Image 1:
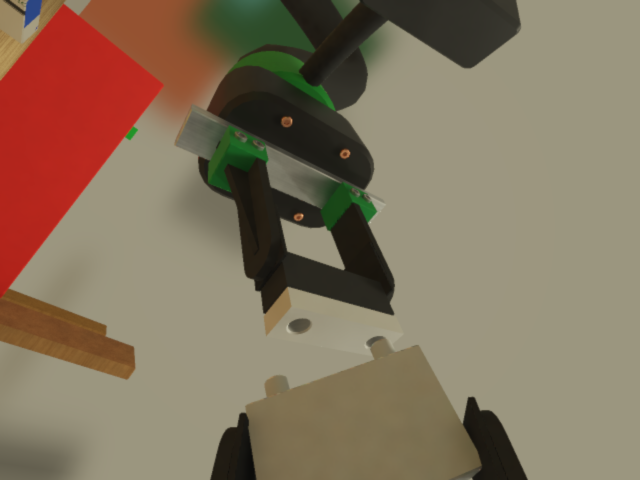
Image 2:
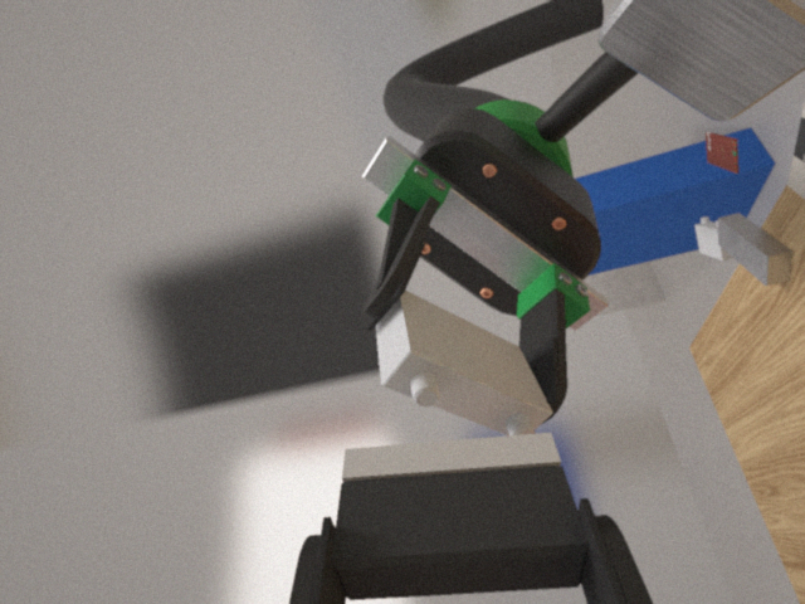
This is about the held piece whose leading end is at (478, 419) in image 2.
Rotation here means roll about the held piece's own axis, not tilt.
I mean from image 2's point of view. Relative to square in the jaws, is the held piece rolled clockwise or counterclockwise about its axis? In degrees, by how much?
counterclockwise, 2°
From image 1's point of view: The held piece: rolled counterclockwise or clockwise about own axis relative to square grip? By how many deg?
clockwise, 2°
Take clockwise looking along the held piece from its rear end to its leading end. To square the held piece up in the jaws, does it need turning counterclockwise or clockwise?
counterclockwise
